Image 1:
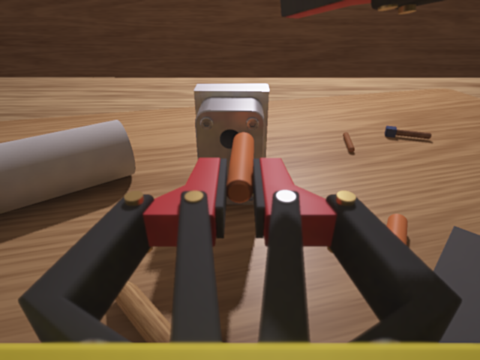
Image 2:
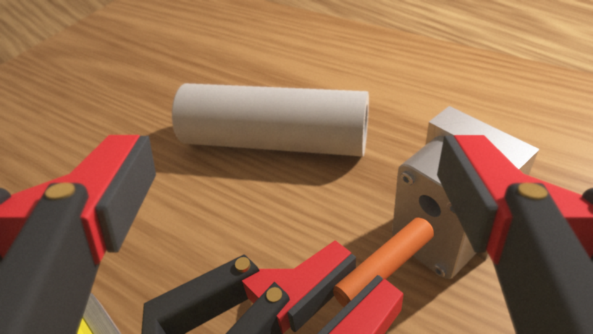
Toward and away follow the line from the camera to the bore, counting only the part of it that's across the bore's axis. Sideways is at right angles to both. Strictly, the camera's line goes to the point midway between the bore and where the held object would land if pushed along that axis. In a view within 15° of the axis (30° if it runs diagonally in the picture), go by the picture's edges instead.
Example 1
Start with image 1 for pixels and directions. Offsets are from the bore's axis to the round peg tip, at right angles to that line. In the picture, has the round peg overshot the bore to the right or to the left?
It has overshot to the right.

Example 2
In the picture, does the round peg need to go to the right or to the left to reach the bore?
It needs to go to the left.

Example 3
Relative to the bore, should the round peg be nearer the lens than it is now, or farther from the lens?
Farther

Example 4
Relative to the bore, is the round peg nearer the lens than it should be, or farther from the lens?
Nearer

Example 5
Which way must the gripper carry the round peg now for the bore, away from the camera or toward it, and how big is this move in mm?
Away from the camera, 4.6 mm.

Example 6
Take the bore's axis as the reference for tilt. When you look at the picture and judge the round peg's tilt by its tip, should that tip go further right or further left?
The tip should go further left.
